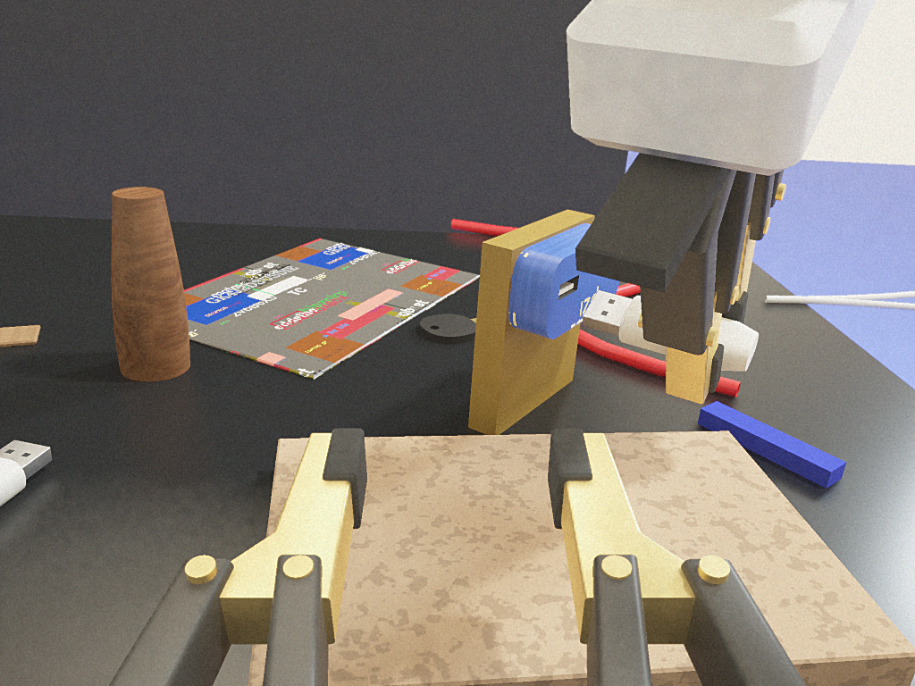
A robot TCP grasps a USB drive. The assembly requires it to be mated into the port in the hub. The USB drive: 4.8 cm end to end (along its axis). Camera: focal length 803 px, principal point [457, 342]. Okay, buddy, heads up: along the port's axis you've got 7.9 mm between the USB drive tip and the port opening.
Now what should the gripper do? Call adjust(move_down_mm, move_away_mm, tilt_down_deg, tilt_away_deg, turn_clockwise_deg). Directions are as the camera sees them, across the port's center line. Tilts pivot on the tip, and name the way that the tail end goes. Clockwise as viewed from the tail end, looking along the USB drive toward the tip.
adjust(-4.2, -1.7, 1, -4, 25)
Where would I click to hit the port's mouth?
[568, 287]
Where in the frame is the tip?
[590, 307]
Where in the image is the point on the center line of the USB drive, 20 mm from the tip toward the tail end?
[654, 325]
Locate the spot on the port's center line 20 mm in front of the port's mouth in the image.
[629, 304]
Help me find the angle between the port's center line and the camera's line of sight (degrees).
66
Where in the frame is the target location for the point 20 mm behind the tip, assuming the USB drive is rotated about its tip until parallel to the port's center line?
[652, 325]
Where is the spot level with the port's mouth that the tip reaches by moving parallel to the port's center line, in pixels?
[567, 301]
